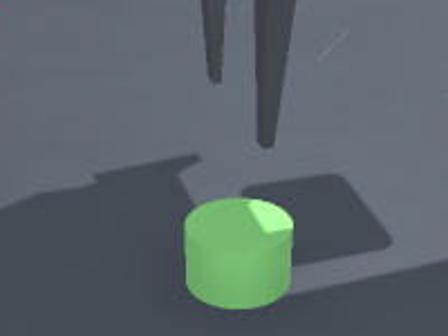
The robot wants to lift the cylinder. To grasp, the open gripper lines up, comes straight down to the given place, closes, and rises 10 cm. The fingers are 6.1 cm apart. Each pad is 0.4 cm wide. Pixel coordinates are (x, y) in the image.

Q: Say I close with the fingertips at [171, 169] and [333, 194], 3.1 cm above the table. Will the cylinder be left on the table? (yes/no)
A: yes
